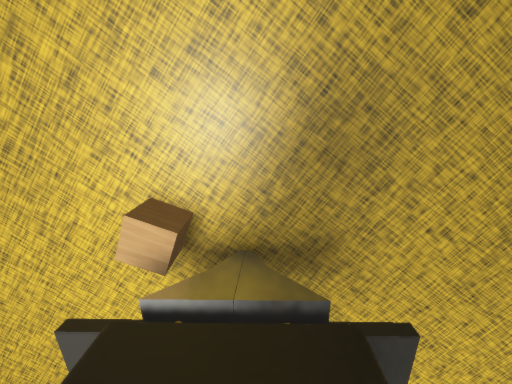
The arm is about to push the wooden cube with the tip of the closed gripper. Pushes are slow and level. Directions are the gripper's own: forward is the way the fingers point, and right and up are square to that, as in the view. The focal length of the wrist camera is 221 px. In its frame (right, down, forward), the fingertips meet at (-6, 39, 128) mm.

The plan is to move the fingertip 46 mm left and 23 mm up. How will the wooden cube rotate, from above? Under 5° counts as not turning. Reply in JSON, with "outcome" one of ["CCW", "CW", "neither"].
{"outcome": "CCW"}

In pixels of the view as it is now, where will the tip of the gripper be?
(161, 223)

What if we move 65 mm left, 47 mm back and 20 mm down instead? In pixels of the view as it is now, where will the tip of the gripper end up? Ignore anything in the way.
(81, 368)

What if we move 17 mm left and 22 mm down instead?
(219, 290)
